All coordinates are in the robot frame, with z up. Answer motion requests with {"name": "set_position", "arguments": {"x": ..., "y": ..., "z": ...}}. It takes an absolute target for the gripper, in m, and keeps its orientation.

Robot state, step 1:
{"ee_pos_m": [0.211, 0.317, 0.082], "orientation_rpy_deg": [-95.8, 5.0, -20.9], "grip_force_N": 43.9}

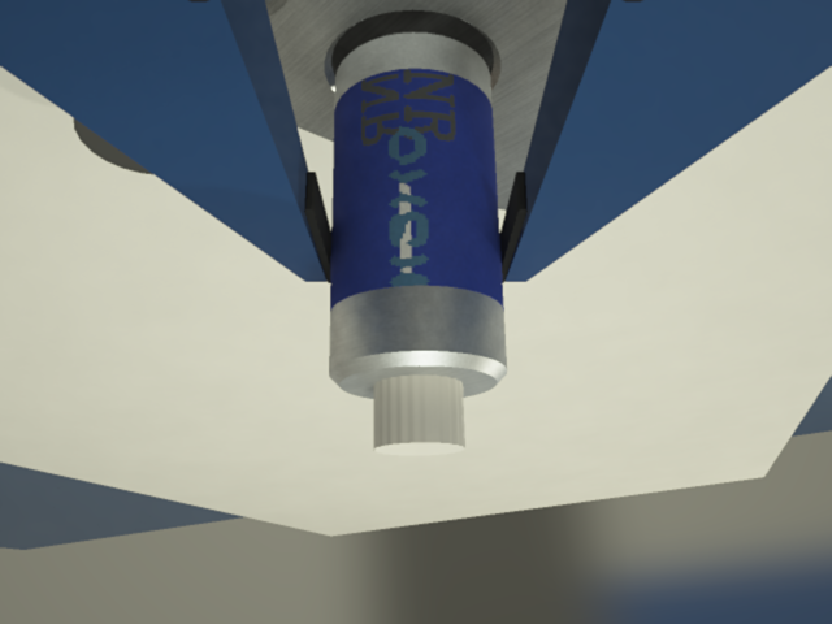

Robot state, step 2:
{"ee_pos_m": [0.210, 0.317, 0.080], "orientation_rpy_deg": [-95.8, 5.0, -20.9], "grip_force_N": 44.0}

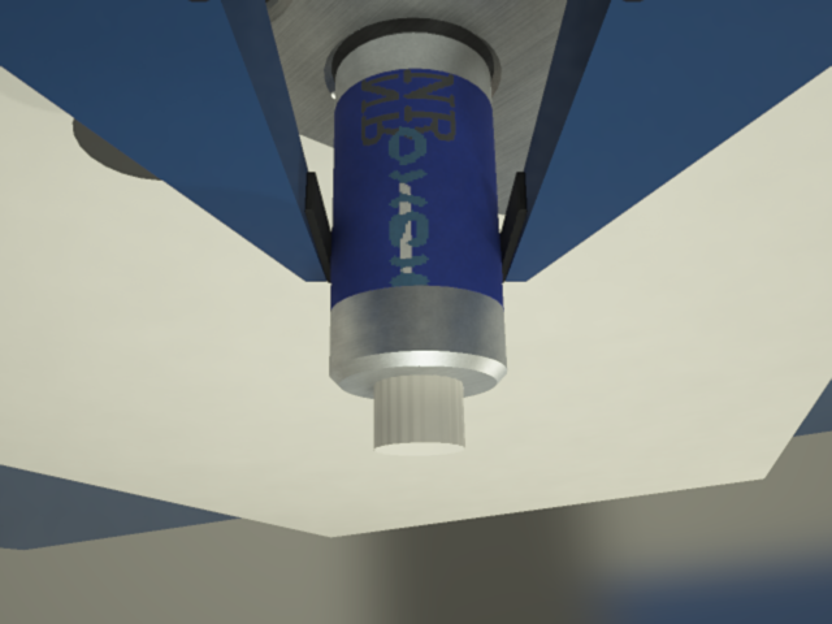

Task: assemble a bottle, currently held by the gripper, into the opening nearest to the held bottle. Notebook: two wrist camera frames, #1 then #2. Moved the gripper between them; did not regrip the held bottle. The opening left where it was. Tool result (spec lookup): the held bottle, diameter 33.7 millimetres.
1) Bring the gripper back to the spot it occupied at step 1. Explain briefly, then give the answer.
Now at [0.210, 0.317, 0.080]
Move by [0.001, 0.000, 0.002]
x: 0.210 + 0.001 = 0.211
y: 0.317 + 0.000 = 0.317
z: 0.080 + 0.002 = 0.082
Final answer: {"name": "set_position", "arguments": {"x": 0.211, "y": 0.317, "z": 0.082}}
